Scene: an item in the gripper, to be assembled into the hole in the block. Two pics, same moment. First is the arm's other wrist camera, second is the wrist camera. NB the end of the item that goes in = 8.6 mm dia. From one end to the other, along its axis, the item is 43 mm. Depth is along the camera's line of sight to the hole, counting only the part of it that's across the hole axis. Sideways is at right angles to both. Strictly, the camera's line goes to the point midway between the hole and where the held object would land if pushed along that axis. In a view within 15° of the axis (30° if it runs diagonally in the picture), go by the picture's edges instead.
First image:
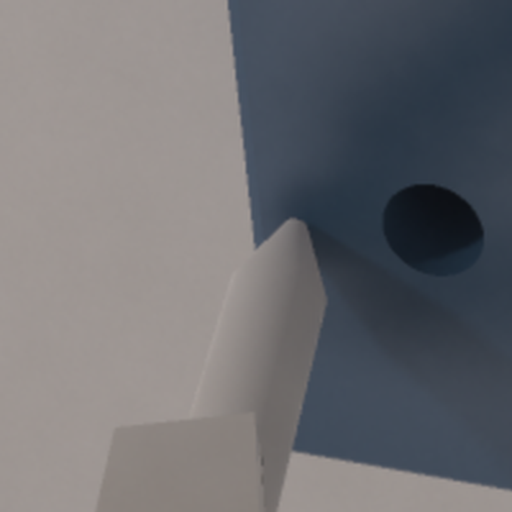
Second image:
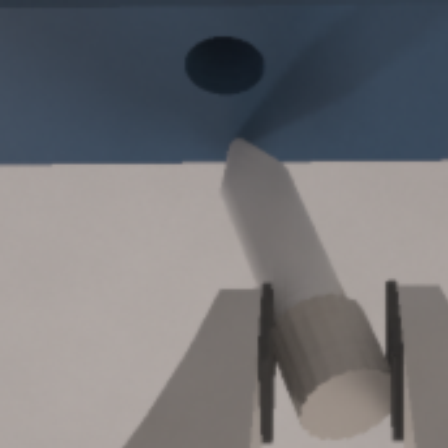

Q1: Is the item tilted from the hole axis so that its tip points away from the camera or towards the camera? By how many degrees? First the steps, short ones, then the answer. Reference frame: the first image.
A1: Tip at [295, 227]
10 mm back along its center line: [272, 313]
If it were straight, that would be at [255, 285]
The difference has a component of 17.7 px away from the camera
At about 9.06 px/mm, that's 17.7 / 9.06 = 2.0 mm
Its back end leans asin(2.0 / 10) = 12° that way, so its tip points towards the camera
Answer: towards, 12 deg
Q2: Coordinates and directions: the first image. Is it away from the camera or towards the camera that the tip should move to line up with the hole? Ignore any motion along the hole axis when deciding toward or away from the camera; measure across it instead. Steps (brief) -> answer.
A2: The first image: tip at [295, 227], hole at [432, 230]
The second image: tip at [238, 145], hole at [224, 66]
Let g be the gap along the axis, d the offset away from the first image's camera, and s the offset to the right in the first image
s ≈ -10.5 mm
In the first image it looks 5.7 mm out along the axis: 0.57 g + 0.82 d + 0.06 s = 5.7
In the second image it looks 2.0 mm across the axis (right is positive): 0.9 d + 0.44 s = 2.0
Solving: g = 0.5 mm, d = 7.4 mm
Answer: towards
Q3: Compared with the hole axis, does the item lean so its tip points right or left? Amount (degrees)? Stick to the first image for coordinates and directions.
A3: left, 14 deg
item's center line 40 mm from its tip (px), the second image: [341, 384]
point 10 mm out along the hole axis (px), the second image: [222, 129]
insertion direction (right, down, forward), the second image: [-0.01, -0.78, 0.62]
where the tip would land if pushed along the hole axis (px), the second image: [238, 142]
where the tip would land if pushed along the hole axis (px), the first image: [297, 224]
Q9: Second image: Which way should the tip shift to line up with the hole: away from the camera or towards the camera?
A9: towards
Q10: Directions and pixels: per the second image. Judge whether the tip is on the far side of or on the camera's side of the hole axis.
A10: far side
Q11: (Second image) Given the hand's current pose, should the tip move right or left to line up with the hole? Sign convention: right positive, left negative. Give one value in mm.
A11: -1.9
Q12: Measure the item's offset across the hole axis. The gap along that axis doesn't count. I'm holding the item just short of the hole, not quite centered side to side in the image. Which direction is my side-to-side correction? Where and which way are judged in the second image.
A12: Leftward.
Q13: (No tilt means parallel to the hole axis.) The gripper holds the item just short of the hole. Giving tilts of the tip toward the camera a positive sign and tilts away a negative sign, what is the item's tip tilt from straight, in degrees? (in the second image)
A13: -8°
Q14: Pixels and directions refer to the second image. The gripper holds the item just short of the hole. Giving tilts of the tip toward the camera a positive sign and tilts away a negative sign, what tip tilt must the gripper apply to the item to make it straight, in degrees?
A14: +8°
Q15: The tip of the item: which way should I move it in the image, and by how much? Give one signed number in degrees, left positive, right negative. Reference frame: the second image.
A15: -16°
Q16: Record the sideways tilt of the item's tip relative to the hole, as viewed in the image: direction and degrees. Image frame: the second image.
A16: Left, 16°
